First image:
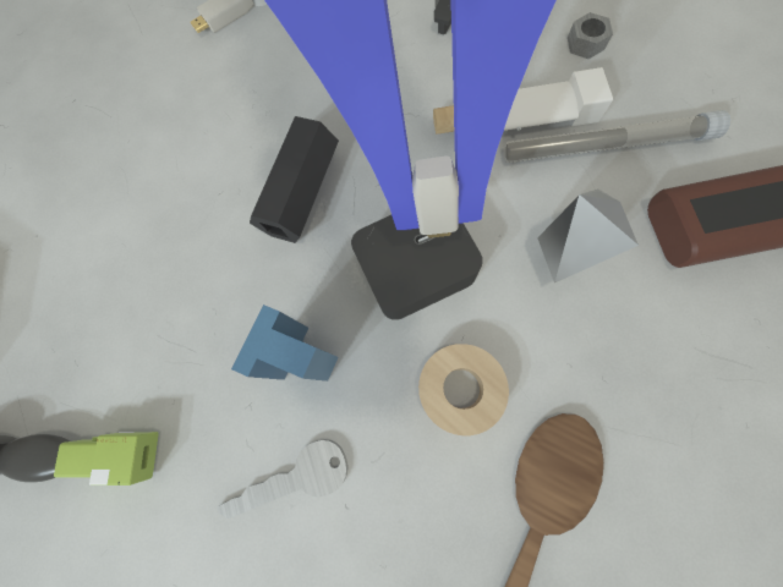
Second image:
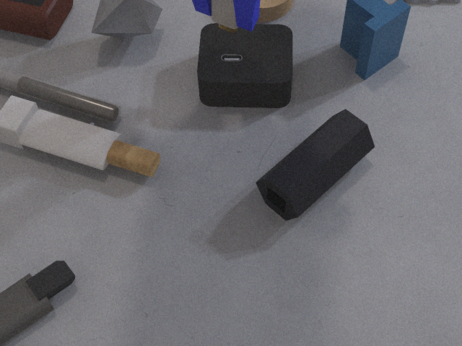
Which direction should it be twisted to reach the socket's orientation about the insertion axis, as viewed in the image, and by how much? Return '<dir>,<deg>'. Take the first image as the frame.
counterclockwise,22

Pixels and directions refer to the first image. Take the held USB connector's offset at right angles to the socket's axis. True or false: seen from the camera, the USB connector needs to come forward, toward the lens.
False

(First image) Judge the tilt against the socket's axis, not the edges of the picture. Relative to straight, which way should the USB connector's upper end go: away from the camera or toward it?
Its upper end should go toward the camera.

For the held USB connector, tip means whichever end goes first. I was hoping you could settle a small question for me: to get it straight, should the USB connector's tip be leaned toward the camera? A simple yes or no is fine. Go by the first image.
No

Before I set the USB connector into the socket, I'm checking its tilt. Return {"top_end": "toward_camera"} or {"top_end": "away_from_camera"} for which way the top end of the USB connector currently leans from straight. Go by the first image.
{"top_end": "away_from_camera"}

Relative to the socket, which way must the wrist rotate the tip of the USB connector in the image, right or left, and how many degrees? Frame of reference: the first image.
Left, 5 degrees

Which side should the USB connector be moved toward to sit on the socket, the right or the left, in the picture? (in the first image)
left

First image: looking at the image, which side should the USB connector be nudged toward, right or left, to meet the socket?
left
